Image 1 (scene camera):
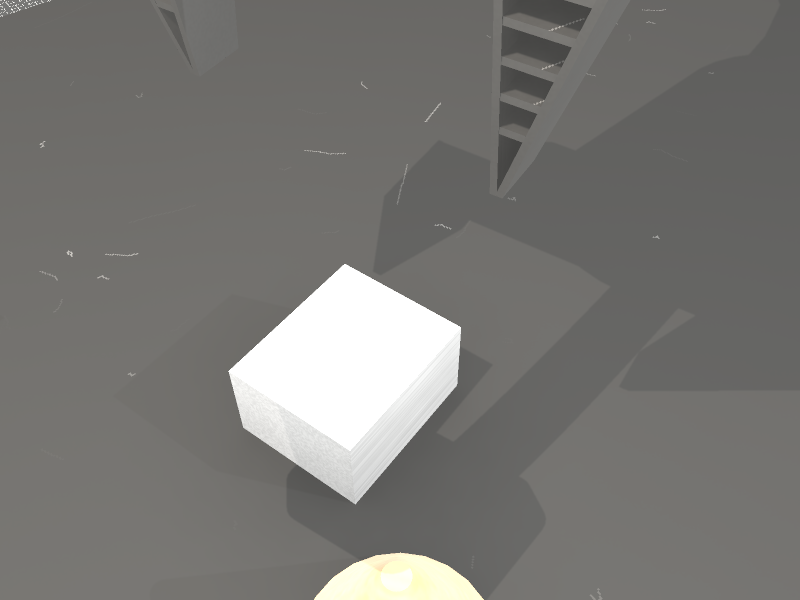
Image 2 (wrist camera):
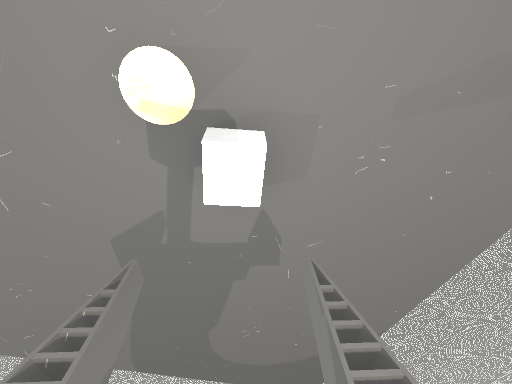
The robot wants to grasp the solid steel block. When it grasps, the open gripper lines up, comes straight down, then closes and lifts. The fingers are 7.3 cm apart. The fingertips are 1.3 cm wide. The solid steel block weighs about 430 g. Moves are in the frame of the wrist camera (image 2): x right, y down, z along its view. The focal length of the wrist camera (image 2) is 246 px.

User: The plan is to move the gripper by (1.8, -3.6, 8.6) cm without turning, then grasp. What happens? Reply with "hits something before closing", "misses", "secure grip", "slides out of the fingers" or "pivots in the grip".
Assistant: hits something before closing

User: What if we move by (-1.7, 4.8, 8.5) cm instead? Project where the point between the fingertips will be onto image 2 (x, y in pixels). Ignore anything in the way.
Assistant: (216, 295)

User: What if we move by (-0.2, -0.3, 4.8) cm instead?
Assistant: (230, 240)

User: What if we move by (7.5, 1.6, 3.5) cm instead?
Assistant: (359, 278)

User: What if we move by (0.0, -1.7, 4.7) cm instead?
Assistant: (233, 219)

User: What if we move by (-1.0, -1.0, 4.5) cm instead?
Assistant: (216, 230)

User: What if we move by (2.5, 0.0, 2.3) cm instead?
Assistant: (275, 255)

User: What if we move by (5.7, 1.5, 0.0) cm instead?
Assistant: (350, 303)

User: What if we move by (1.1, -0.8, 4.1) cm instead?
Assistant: (250, 234)
